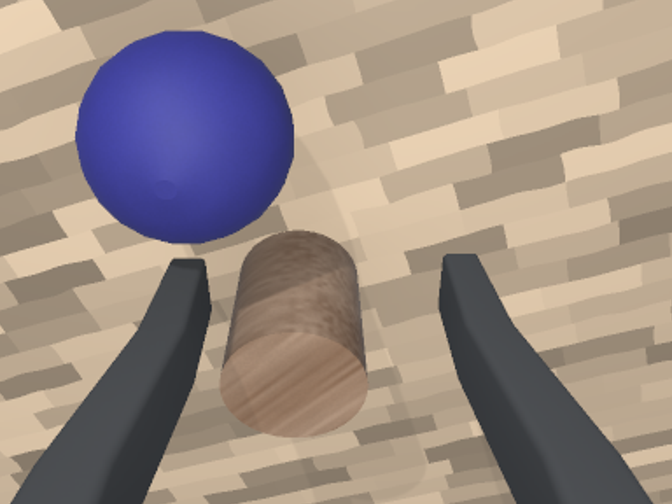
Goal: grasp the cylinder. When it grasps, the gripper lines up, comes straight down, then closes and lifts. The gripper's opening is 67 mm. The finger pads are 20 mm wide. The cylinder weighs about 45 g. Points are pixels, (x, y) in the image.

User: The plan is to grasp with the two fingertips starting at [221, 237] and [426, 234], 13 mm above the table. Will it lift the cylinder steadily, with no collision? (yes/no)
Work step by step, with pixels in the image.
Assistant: Way in: clear.
The fingers overlap it by 38 mm from their tips.
They only catch its edge, so the first finger pushes it aside.
Answer: no
